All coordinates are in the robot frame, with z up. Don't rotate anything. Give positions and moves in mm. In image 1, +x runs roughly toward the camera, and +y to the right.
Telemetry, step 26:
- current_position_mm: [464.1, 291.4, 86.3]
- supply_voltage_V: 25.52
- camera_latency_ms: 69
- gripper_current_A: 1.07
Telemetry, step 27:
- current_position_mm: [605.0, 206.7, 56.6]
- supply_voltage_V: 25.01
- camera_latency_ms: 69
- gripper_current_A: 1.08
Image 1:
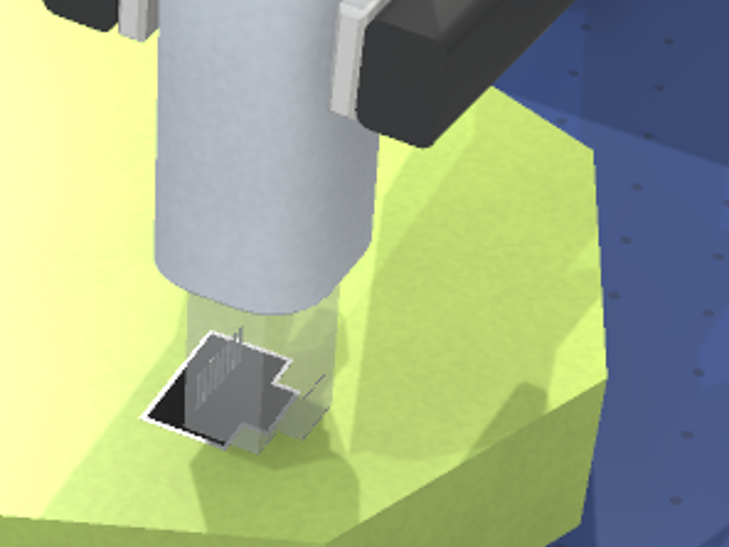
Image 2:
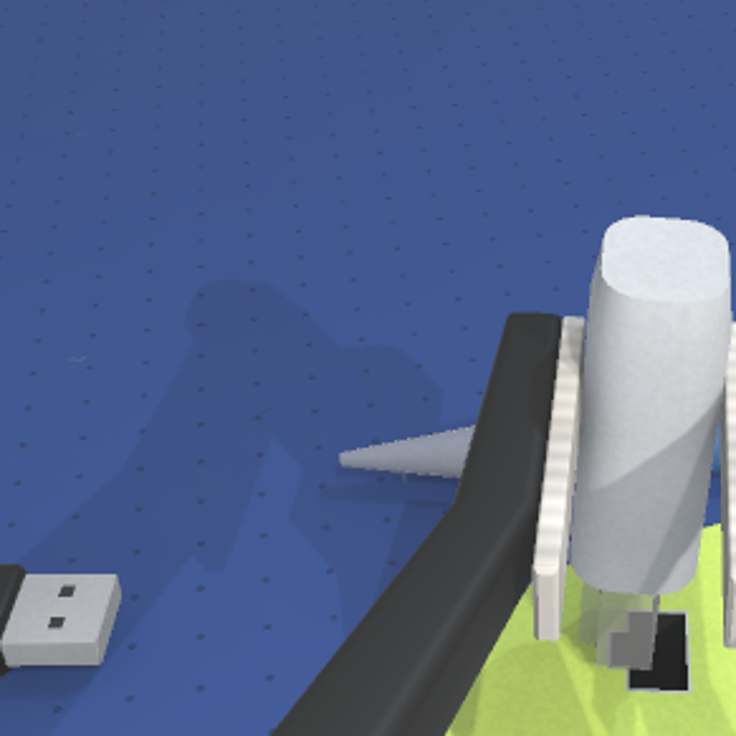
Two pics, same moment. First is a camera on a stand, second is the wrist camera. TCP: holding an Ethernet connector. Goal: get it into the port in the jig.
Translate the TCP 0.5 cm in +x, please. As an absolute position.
[610.0, 206.7, 56.6]
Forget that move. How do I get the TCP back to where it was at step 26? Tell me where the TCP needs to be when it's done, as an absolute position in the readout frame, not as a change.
[464.1, 291.4, 86.3]
